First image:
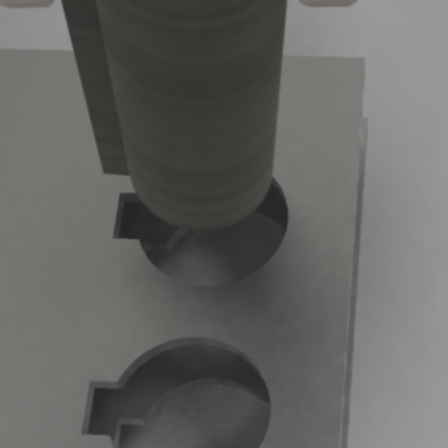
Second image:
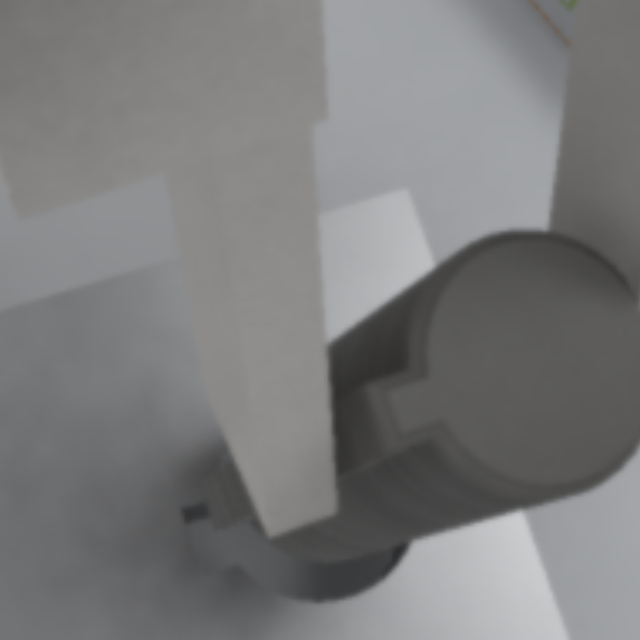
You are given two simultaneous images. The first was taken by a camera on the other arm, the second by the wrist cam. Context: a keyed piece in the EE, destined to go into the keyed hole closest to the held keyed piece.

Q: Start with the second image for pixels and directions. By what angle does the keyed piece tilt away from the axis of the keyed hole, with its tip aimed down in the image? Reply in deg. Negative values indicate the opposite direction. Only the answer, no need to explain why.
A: -1.7
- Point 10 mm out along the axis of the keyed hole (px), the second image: [328, 483]

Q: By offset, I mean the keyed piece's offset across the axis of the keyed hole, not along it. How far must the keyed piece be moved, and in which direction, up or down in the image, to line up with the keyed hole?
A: 1.7 mm down

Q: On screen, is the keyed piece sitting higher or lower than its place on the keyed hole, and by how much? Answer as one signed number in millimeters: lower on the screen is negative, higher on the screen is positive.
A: +1.7 mm
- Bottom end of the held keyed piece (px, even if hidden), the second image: [321, 467]
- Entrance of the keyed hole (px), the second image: [318, 499]
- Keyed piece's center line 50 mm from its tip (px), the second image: [515, 374]
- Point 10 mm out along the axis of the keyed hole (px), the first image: [199, 178]
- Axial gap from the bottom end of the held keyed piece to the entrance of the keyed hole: 9.5 mm

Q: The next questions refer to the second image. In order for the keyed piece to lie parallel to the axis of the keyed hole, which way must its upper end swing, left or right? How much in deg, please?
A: Left, 10.5 degrees

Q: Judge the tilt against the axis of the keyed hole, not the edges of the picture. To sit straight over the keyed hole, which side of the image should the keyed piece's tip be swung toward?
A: Right
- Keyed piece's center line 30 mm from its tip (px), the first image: [194, 31]
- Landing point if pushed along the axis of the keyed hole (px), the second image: [312, 482]
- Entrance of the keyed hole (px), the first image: [212, 218]
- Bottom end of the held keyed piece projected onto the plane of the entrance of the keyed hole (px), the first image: [213, 207]

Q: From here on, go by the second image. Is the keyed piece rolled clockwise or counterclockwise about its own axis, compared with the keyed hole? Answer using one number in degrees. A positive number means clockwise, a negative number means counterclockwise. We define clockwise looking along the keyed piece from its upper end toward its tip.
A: -1.8

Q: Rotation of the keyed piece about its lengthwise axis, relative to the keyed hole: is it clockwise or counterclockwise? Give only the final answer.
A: Counterclockwise
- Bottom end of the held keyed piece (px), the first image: [201, 168]
